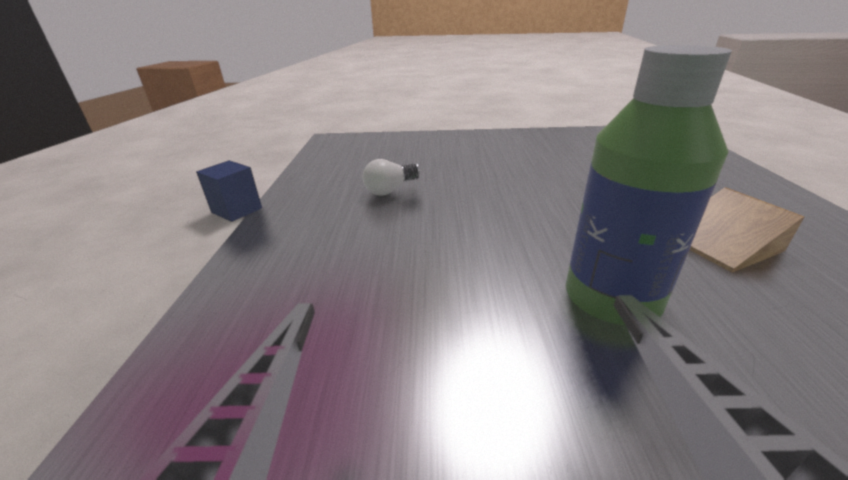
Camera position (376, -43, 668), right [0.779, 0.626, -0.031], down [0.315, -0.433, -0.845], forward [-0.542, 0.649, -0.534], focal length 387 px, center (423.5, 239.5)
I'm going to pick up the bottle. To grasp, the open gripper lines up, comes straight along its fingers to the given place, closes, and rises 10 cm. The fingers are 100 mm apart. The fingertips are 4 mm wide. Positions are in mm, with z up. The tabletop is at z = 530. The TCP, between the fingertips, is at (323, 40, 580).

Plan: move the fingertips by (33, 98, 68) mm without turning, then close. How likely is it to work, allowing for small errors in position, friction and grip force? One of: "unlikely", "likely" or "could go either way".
unlikely
